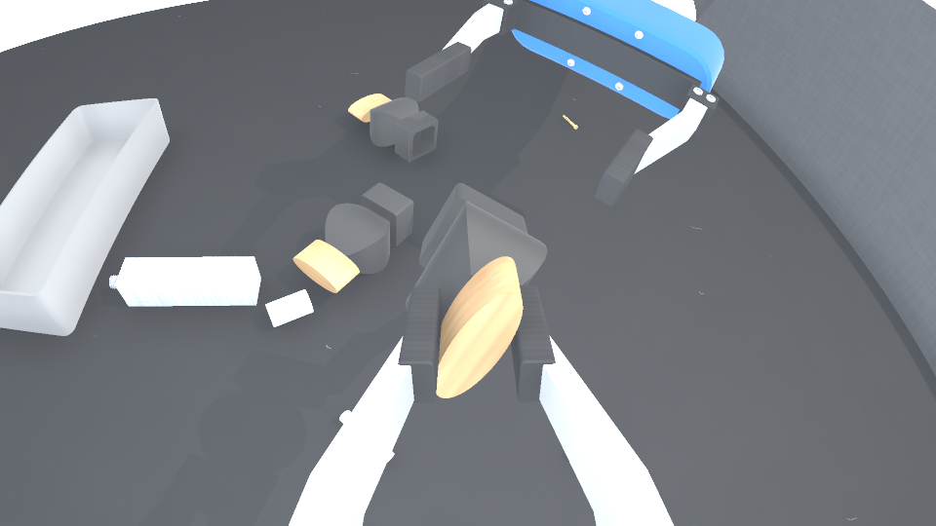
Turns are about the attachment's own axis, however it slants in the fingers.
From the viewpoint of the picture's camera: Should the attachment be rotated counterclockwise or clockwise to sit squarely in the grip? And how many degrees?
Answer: Counterclockwise, 30°
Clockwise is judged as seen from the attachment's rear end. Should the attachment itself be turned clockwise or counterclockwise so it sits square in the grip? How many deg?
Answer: Counterclockwise, 30°
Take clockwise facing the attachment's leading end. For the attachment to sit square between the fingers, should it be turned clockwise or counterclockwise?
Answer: Clockwise
